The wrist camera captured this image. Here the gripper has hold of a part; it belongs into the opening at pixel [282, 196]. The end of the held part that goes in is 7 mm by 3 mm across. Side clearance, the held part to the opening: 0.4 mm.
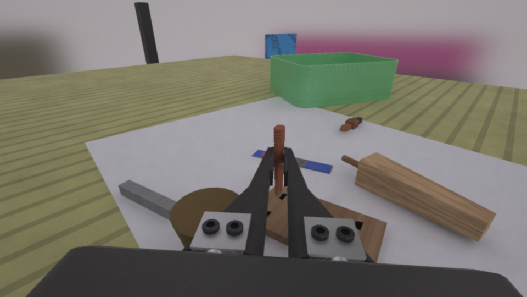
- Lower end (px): [278, 195]
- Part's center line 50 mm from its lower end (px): [279, 129]
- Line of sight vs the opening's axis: 53 deg
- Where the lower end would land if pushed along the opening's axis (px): [278, 203]
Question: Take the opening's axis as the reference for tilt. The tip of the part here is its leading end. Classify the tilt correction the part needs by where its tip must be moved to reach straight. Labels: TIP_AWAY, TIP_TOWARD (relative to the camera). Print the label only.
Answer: TIP_TOWARD
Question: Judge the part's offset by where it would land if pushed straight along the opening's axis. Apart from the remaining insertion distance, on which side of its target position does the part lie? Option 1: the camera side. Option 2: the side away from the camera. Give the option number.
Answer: 1
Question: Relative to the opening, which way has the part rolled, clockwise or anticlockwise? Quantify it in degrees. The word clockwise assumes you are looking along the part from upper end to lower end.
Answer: Hard to tell from this view: somewhere between 26 deg clockwise and 14 deg anticlockwise. A closer look or another angle would help.
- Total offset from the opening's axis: 9.3 mm
